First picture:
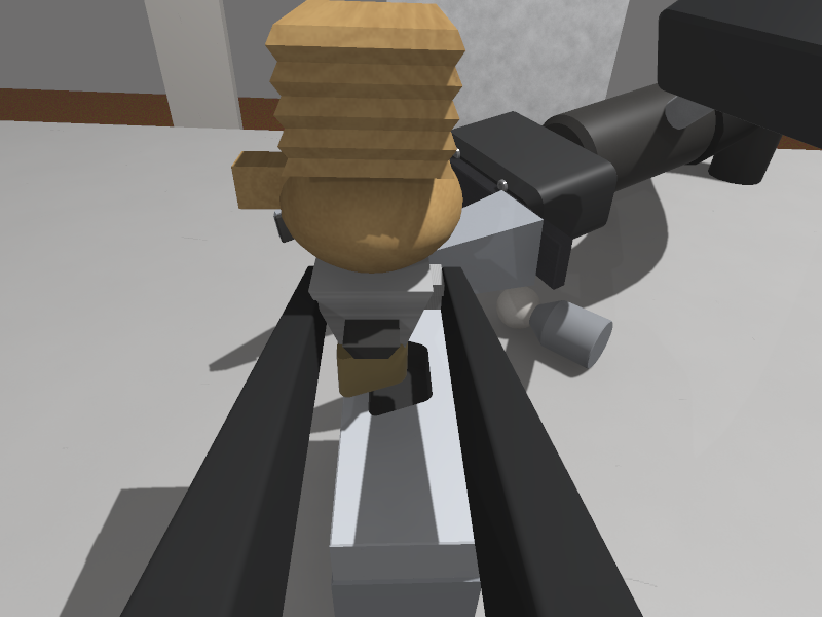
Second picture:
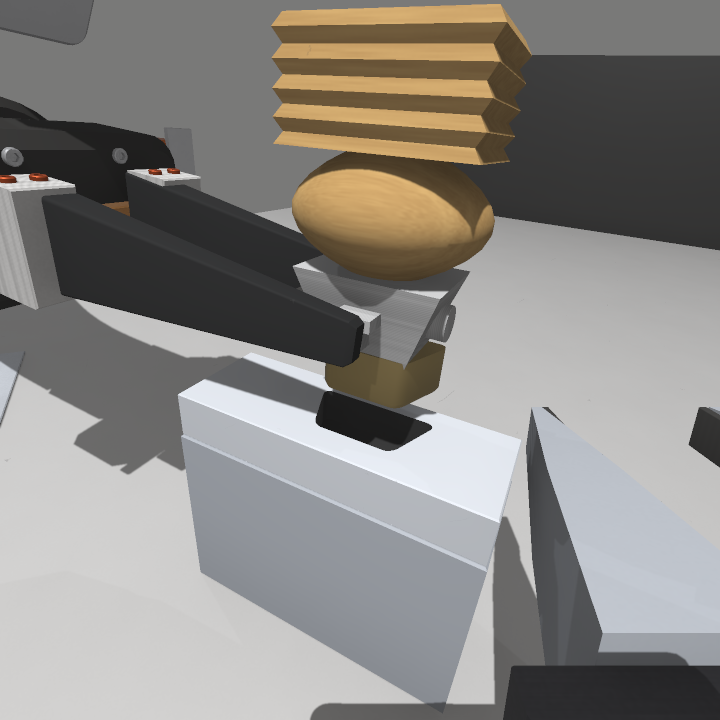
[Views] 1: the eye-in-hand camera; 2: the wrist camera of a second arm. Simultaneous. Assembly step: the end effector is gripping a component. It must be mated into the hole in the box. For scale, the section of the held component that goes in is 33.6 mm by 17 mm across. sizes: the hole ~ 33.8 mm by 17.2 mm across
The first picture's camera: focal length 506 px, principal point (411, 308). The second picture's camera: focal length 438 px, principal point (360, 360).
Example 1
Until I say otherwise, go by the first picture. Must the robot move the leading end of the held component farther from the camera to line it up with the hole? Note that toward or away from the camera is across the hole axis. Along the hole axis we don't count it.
yes

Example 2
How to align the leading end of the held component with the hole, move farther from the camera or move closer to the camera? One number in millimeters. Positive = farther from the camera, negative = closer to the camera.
1.8

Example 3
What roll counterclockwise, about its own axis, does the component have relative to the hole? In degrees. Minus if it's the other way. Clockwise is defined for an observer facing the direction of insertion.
0

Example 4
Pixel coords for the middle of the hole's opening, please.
(400, 370)

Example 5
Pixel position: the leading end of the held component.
(374, 354)

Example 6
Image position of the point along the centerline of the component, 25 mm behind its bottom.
(373, 277)

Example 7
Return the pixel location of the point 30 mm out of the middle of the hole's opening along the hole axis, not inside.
(402, 282)

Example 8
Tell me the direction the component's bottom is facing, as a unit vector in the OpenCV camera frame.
[-0.03, 0.81, 0.58]

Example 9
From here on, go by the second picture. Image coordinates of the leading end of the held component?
(372, 384)

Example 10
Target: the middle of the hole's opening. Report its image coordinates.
(365, 421)

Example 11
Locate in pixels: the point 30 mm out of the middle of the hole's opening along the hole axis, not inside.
(375, 319)

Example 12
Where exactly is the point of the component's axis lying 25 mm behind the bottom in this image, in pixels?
(381, 299)

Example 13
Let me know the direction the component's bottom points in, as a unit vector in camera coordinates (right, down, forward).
[-0.07, 0.88, 0.46]

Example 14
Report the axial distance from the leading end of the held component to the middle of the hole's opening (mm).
7.5

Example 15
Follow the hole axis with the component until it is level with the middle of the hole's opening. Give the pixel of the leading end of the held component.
(370, 407)

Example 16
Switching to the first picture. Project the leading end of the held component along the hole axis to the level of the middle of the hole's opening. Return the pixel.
(374, 375)

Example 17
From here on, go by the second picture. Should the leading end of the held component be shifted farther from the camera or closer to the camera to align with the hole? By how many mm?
7.3 mm closer

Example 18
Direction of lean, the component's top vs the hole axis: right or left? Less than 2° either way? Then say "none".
none

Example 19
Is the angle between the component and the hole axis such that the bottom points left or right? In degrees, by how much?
0°
